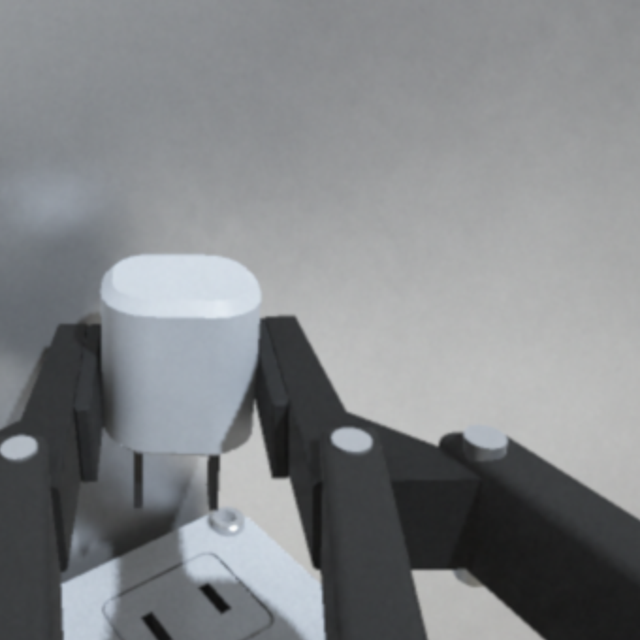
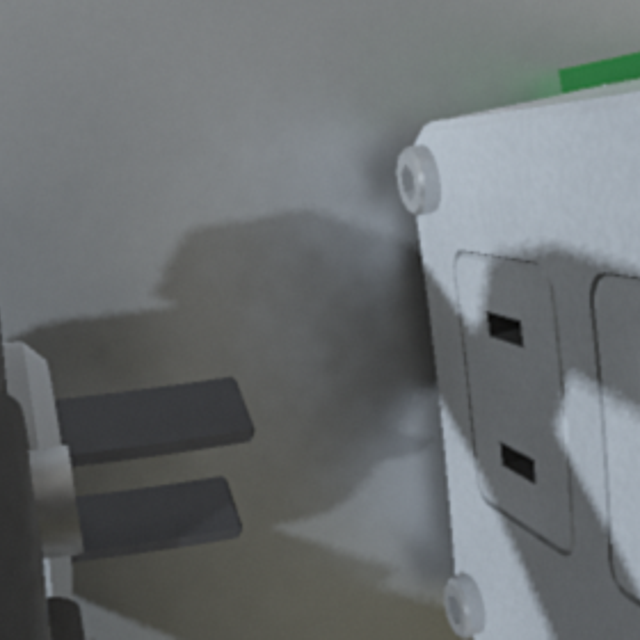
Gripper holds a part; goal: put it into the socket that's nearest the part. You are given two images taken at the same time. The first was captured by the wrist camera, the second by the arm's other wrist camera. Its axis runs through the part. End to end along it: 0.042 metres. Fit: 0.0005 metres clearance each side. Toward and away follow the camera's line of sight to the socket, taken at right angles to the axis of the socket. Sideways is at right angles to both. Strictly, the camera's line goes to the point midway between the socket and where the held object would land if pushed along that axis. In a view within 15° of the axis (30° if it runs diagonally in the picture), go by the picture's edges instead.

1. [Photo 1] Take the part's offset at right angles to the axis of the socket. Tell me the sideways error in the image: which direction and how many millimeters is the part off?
Left, 1 mm
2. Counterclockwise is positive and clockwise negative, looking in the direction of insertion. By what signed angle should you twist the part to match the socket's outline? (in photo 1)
+32°
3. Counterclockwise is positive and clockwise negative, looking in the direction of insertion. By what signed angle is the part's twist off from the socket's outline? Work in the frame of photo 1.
-32°
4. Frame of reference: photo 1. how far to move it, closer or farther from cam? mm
closer, 1 mm
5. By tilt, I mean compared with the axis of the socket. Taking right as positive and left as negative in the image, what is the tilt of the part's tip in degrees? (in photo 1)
-4°
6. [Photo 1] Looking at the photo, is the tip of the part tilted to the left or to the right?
To the left.
